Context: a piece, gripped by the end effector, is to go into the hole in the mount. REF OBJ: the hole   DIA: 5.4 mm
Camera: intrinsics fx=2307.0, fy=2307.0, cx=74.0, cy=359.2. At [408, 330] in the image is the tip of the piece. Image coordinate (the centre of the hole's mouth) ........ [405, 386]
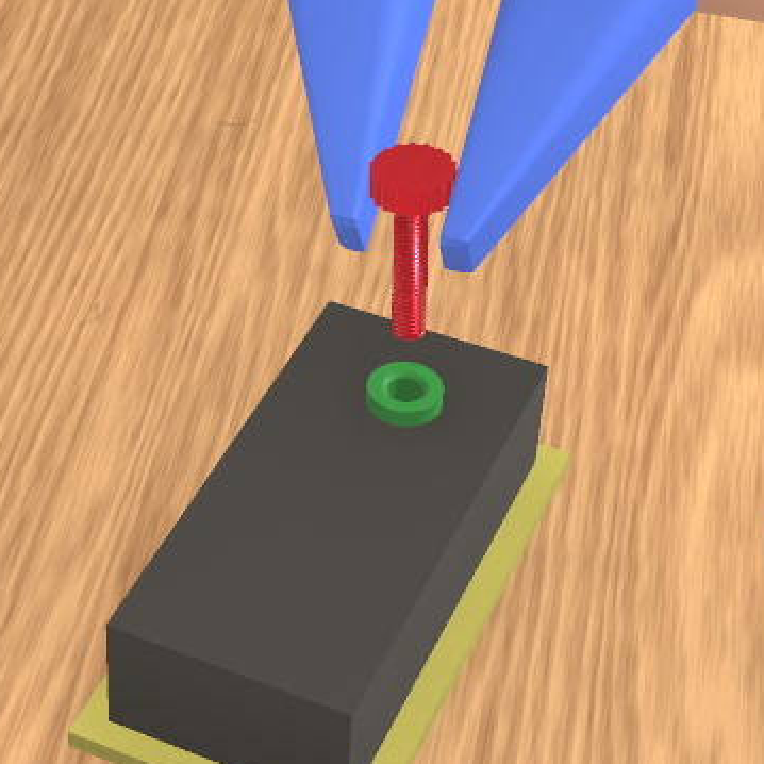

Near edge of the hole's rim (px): [404, 398]
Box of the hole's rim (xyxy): [386, 374, 424, 398]
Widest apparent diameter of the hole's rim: 38 px
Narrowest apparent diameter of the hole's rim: 24 px
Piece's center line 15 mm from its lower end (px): [410, 247]
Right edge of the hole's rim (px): [424, 388]
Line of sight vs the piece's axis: 51°
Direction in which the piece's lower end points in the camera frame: [0.07, 0.77, 0.64]
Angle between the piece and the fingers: 56°
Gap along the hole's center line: 8 mm
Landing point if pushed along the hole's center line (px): [404, 372]
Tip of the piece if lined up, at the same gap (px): [408, 344]
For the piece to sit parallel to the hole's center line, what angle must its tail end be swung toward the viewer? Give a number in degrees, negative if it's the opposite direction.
1
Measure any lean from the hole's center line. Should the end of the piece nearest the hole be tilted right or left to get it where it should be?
left
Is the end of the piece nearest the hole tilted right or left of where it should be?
right
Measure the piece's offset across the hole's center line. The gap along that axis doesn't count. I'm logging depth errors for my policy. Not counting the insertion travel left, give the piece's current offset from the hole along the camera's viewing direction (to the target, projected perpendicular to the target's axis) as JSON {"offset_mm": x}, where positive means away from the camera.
{"offset_mm": 3}
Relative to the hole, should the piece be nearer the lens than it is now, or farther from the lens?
Nearer
